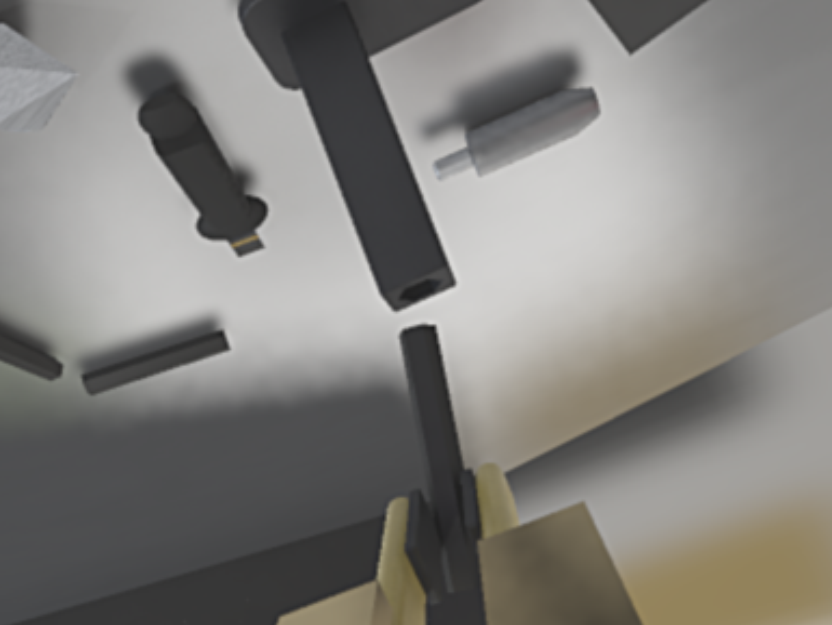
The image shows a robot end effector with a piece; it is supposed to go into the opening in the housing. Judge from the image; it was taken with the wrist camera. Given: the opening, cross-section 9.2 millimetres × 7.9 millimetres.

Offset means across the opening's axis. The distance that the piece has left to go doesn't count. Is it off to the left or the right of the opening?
left

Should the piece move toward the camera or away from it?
toward

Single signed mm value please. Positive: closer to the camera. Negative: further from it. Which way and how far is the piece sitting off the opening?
-3.2

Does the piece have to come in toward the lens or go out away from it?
in

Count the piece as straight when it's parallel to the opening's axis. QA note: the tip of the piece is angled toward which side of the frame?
Right

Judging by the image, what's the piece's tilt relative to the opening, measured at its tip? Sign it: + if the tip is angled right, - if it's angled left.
9.9°

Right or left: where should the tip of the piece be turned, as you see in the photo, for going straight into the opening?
left
